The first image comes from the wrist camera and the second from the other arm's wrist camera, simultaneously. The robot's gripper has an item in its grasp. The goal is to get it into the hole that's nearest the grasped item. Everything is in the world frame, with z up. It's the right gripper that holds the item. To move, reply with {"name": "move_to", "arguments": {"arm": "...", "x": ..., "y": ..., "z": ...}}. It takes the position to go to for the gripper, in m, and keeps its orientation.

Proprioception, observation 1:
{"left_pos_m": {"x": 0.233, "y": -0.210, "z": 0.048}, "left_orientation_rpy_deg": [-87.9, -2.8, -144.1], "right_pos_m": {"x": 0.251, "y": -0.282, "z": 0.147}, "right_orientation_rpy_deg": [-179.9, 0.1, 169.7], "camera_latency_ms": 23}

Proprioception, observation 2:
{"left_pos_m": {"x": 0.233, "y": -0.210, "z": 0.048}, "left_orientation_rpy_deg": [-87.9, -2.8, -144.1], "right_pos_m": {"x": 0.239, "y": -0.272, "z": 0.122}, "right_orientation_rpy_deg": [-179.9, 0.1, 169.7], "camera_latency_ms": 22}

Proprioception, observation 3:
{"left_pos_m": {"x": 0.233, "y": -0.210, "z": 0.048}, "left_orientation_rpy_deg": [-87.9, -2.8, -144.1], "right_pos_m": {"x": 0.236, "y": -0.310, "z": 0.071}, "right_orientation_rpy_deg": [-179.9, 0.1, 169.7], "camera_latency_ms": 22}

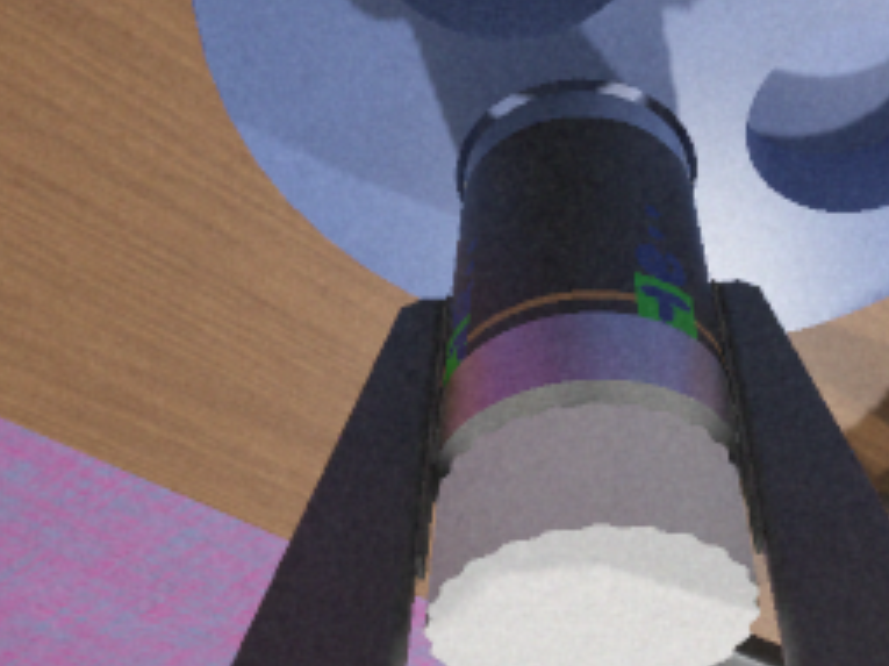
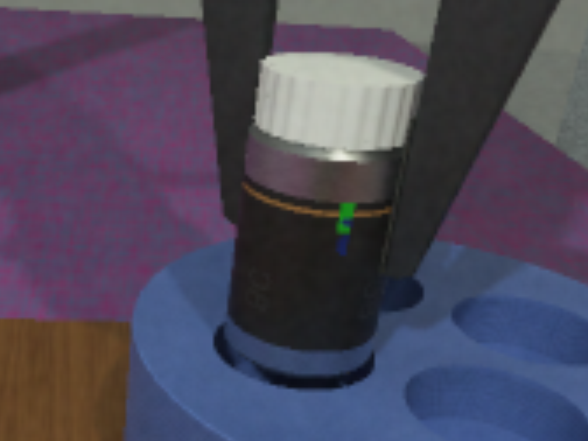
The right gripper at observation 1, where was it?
{"x": 0.251, "y": -0.282, "z": 0.147}
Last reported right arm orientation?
[-179.9, 0.1, 169.7]
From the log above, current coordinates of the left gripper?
{"x": 0.233, "y": -0.210, "z": 0.048}
